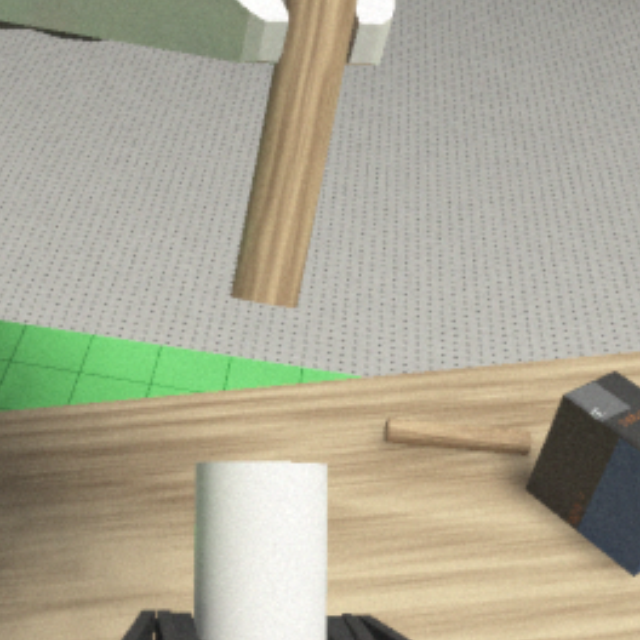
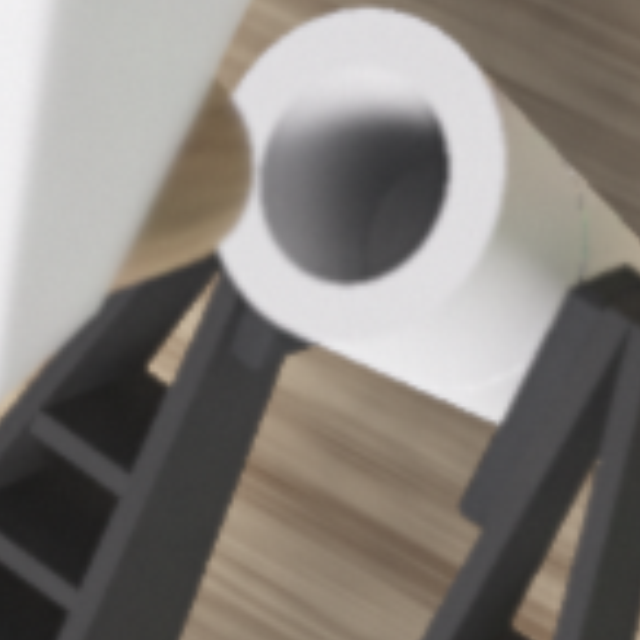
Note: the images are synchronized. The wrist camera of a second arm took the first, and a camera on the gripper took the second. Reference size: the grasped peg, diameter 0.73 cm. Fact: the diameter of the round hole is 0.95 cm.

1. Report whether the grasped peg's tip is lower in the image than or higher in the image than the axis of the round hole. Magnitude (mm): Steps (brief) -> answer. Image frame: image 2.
Leading end at (169, 163), round hole at (353, 178)
Gap along the axis ≈ 17.6 mm
Pushed straight in, it lands at (305, 242)
Its miss has a component of 60.4 px down in the image
Scale that way ≈ 22.74 px/mm
Offset = 60.4 / 22.74 = 2.7 mm
So: 2.7 mm lower
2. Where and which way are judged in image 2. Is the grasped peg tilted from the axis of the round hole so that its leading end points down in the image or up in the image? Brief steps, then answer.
Leading end at (169, 163)
10 mm back along its center line: (69, 188)
If it were straight, that would be at (67, 104)
The difference has a component of 81.7 px down in the image
At about 29.92 px/mm, that's 81.7 / 29.92 = 2.7 mm
Its rear end leans asin(2.7 / 10) = 16° that way, so its leading end points up in the image
So: up
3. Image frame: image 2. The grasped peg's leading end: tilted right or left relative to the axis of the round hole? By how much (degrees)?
1 deg right
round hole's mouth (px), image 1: (260, 463)
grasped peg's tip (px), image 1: (263, 302)
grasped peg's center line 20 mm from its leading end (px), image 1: (298, 117)
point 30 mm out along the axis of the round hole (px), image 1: (262, 200)
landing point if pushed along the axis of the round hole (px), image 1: (262, 462)
